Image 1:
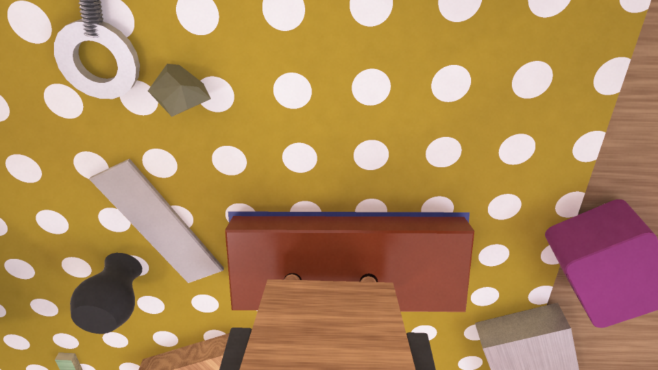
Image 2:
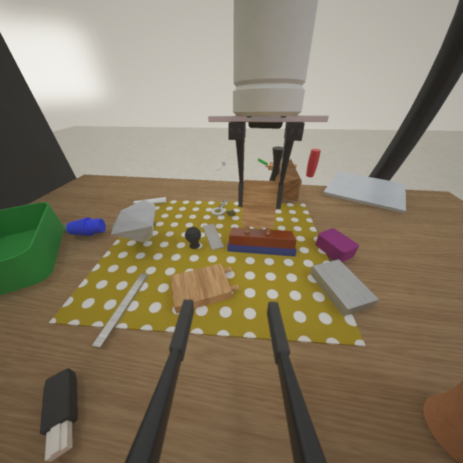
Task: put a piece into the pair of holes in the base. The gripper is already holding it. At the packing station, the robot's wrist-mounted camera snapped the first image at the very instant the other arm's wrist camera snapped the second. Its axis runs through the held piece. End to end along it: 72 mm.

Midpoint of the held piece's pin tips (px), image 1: [330, 282]
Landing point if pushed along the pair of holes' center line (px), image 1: [330, 281]
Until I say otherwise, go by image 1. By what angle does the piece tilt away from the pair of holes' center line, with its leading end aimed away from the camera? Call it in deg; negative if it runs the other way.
2
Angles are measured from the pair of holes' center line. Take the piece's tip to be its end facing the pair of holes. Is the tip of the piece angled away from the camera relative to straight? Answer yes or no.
yes
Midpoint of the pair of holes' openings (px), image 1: [330, 281]
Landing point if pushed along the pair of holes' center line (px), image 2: [257, 233]
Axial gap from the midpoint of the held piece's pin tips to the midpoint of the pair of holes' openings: 0.4 mm
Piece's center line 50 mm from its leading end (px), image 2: [259, 197]
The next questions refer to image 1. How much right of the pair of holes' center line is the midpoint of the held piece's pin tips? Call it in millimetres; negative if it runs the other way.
-0.2
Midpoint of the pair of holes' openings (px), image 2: [257, 233]
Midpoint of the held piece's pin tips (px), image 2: [257, 233]
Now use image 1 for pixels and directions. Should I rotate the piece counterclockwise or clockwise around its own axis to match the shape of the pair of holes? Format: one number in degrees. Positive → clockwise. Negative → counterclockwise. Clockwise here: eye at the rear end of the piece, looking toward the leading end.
-1
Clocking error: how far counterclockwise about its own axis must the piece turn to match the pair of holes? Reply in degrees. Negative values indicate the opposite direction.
1
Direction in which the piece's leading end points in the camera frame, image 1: [0.01, -0.27, 0.96]
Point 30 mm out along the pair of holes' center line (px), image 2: [258, 213]
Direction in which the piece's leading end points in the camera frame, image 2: [-0.03, 0.94, 0.34]
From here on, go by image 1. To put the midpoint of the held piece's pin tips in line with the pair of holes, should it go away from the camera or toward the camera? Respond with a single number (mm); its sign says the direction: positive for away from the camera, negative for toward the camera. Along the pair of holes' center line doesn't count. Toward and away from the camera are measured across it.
0.0
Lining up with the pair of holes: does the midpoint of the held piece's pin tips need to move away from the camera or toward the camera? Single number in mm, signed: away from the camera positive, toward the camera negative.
0.0
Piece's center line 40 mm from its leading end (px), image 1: [328, 349]
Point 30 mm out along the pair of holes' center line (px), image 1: [329, 331]
